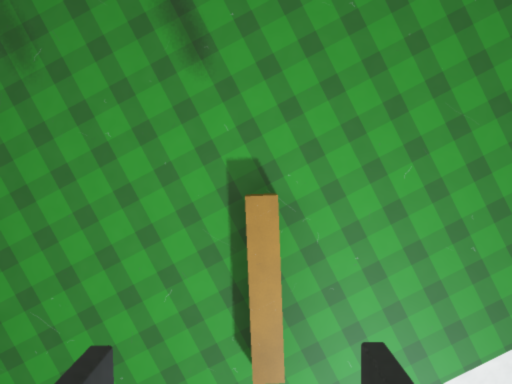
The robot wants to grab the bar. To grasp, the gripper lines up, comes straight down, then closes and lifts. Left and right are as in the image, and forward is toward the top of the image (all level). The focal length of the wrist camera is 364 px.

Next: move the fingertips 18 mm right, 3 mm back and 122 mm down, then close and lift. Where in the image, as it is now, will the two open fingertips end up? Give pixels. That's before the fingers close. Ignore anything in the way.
[199, 288] and [338, 286]

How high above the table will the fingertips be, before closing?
23 mm

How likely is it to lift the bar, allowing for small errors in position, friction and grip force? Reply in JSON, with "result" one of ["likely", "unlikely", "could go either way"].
{"result": "could go either way"}

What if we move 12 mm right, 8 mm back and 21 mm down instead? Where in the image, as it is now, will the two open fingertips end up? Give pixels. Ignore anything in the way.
[154, 364] and [372, 362]
